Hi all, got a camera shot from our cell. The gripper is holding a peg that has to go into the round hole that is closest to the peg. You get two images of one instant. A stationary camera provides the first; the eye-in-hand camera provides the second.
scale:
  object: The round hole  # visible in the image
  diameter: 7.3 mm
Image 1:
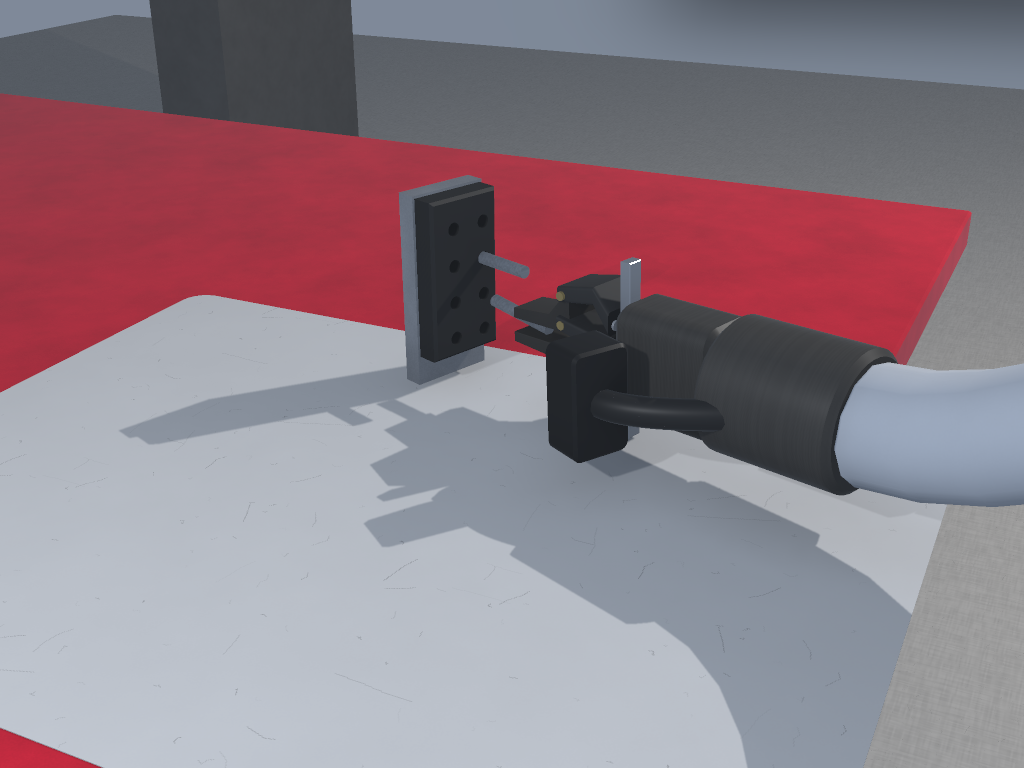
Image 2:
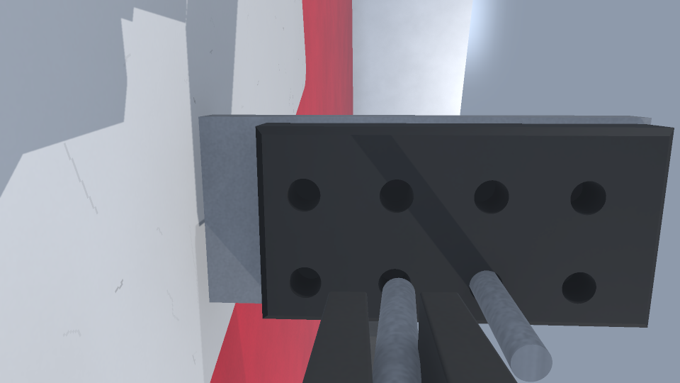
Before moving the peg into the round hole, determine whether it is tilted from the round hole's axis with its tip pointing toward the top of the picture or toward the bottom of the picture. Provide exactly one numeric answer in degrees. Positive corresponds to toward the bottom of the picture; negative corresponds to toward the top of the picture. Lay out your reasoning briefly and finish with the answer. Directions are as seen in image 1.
Tip at [495, 300]
30 mm back along its center line: [532, 319]
If it were straight, that would be at [535, 315]
The difference has a component of 5.1 px toward the bottom of the picture
At about 1.97 px/mm, that's 5.1 / 1.97 = 2.6 mm
Its tail end leans asin(2.6 / 30) = 5° that way, so its tip points toward the top of the picture
Answer: -5
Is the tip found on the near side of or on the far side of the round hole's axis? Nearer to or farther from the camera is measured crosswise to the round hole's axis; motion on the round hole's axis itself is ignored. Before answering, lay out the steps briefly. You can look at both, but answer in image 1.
Image 1: tip at [495, 300], round hole at [484, 293]
Image 2: tip at [398, 293], round hole at [394, 284]
Let g be the gap along the axis, d the offset away from image 1's camera, and s the offset downward in image 1
s ≈ 1.3 mm
In image 1 it looks 6.7 mm out along the axis: 0.72 g + 0.69 d = 6.7
In image 2 it looks 0.5 mm across the axis (right is positive): -0.61 d - 0.79 s = 0.5
Solving: g = 11.7 mm, d = -2.5 mm
Answer: Near side
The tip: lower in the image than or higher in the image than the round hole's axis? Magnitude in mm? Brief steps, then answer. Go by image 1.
Tip at [495, 300], round hole at [484, 293]
Gap along the axis ≈ 11.9 mm
Pushed straight in, it lands at [480, 294]
Its miss has a component of 2.4 px toward the bottom of the picture
Scale that way ≈ 1.88 px/mm
Offset = 2.4 / 1.88 = 1.3 mm
Answer: 1.3 mm lower
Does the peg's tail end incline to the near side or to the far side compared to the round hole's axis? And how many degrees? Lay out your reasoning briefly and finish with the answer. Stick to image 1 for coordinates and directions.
If it were straight, the peg would be seen about 47° from end-on
It's seen about 46° from end-on
Its tail end leans 47 - 46 = 1° to the near side, so its tip points to the far side
Answer: 1° to the near side
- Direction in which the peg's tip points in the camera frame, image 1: [-0.64, -0.38, 0.67]
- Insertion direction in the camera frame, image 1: [-0.69, -0.30, 0.66]
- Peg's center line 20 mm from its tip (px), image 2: [397, 336]
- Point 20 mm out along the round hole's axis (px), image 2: [399, 326]
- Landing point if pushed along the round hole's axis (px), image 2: [395, 272]
